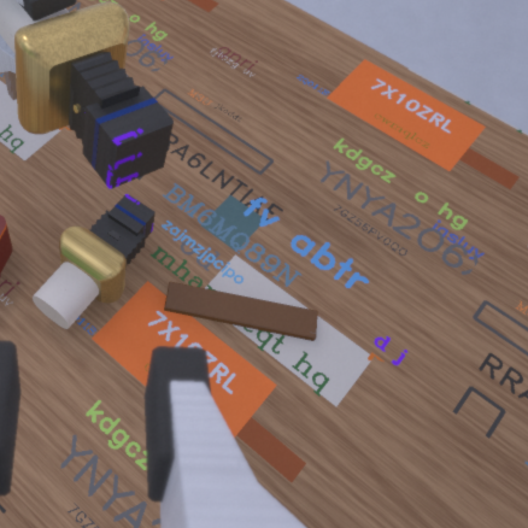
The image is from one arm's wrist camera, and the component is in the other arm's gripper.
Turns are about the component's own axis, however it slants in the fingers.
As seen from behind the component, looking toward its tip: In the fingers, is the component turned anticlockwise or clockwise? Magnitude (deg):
Anticlockwise, 7°

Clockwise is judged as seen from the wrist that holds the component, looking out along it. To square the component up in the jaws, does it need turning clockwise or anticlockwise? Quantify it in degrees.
Clockwise, 7°

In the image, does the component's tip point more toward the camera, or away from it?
Toward

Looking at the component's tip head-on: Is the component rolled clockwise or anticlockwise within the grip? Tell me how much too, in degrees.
Clockwise, 7°
